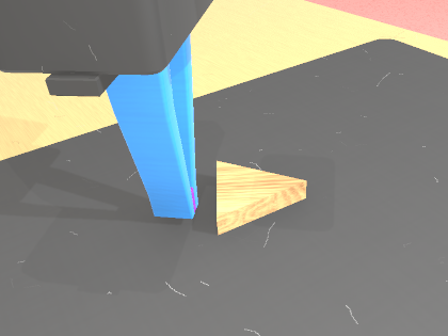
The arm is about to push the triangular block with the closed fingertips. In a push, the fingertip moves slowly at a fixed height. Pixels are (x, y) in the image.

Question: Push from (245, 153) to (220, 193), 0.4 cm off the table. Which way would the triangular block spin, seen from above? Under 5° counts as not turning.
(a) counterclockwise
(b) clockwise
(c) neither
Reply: a
